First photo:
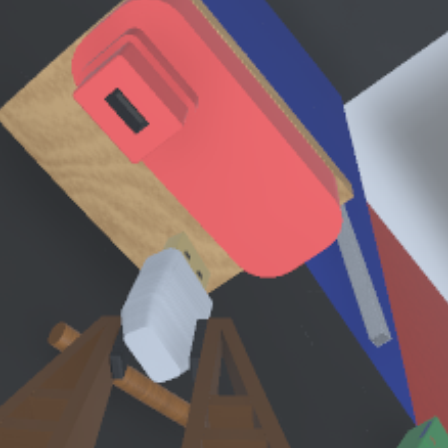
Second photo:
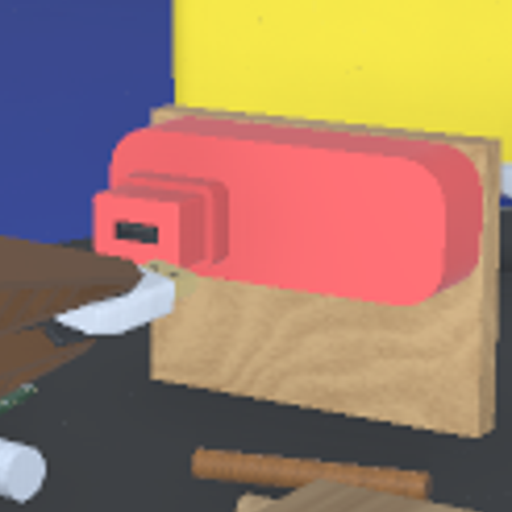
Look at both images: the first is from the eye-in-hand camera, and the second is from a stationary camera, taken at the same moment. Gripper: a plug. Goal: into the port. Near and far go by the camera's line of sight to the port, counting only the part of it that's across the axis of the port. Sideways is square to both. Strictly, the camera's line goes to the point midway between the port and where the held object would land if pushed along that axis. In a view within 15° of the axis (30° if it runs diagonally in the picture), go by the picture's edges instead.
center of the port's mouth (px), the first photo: [126, 111]
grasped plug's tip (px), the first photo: [189, 256]
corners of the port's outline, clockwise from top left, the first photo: [103, 98], [117, 87], [149, 124], [135, 135]
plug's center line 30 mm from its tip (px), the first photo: [161, 330]
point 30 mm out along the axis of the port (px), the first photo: [99, 159]
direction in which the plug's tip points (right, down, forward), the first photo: [0.07, -0.37, 0.93]
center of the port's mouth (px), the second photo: [135, 232]
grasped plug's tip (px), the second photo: [176, 275]
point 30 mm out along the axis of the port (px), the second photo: [68, 258]
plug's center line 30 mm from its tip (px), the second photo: [97, 305]
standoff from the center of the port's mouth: 0.0297 m
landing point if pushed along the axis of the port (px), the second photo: [241, 248]
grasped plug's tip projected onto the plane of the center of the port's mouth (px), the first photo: [202, 196]
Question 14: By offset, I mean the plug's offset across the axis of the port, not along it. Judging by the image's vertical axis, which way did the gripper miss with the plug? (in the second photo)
Down
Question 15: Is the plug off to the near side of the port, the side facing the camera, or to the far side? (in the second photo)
near
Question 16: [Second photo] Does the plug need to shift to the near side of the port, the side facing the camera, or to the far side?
far
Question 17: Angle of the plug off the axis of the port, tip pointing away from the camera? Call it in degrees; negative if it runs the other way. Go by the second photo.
-4.7
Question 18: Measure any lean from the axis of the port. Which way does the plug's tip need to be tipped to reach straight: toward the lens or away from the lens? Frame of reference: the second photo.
Away from the lens, by 4.7°.
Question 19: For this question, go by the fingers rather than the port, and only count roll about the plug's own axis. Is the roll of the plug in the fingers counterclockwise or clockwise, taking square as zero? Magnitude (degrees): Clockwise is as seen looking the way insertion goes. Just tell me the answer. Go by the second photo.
counterclockwise, 27.4 deg
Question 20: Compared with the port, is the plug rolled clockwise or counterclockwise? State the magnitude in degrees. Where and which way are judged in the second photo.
clockwise, 10.1 deg
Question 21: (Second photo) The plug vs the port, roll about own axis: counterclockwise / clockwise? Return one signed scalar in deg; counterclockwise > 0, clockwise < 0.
-10.1
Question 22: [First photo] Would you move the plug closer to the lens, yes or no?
Yes
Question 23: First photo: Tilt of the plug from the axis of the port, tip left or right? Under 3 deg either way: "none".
right
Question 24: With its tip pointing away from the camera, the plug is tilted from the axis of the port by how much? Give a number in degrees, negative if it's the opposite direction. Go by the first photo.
+1.3
